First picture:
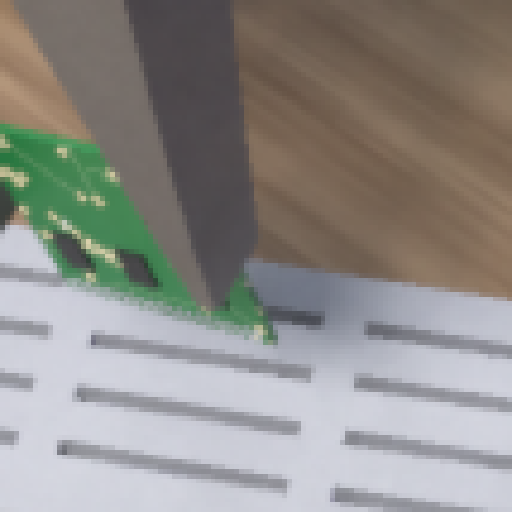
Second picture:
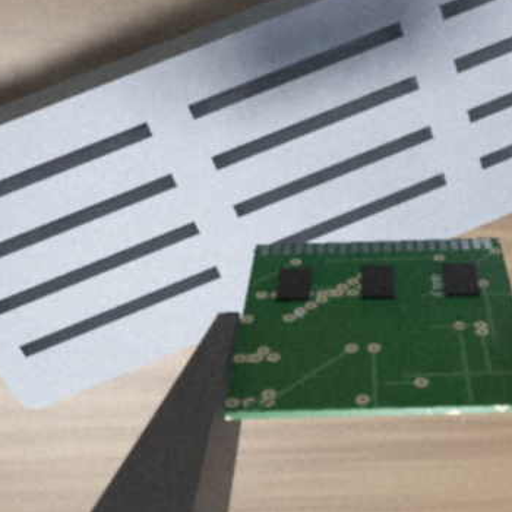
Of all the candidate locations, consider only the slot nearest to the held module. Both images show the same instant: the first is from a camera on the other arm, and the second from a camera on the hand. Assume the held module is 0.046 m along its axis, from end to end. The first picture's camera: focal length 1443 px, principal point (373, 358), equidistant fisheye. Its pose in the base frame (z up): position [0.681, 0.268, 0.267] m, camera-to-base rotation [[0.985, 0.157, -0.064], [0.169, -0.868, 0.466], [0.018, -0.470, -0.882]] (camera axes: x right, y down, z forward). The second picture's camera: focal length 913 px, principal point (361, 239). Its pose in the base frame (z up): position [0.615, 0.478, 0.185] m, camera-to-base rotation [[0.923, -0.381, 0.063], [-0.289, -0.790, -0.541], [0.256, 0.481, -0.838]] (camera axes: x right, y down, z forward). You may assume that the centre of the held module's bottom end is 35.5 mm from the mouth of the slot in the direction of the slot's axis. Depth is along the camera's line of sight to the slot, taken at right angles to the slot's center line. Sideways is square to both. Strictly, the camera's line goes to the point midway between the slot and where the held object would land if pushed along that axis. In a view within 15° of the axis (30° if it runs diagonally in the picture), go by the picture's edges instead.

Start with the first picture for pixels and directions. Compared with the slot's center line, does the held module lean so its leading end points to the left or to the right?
right
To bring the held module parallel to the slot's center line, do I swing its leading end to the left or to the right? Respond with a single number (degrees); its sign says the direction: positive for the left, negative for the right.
12
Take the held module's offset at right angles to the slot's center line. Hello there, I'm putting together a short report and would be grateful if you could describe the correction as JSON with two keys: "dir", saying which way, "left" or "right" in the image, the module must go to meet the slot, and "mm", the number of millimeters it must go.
{"dir": "left", "mm": 0.9}
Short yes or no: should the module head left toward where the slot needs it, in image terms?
Yes
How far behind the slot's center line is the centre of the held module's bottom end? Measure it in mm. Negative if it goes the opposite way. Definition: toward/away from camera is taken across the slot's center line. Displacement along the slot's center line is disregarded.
1.7
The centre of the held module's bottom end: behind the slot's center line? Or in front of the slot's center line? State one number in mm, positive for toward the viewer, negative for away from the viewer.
-1.7
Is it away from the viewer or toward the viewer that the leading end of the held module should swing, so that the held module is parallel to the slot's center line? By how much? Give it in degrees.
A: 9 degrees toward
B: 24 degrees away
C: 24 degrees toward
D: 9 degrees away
D
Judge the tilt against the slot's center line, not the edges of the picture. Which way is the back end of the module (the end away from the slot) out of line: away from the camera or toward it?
Away from the camera
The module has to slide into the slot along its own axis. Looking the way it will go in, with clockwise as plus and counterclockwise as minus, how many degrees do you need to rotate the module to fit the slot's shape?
-15°
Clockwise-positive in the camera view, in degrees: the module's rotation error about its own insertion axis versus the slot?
15°
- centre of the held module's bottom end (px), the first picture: (169, 312)
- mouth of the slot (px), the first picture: (185, 410)
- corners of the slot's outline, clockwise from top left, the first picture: (77, 384), (301, 421), (298, 437), (72, 399)
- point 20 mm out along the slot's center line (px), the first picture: (175, 363)
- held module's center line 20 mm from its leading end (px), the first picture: (130, 243)
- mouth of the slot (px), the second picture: (334, 171)
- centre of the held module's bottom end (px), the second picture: (377, 244)
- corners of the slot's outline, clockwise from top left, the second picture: (232, 205), (430, 125), (433, 138), (238, 218)
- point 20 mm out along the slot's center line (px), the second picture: (357, 213)
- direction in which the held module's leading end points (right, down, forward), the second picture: [0.00, -0.51, 0.86]
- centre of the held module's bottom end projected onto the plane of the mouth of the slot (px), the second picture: (332, 164)
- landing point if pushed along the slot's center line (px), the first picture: (188, 402)
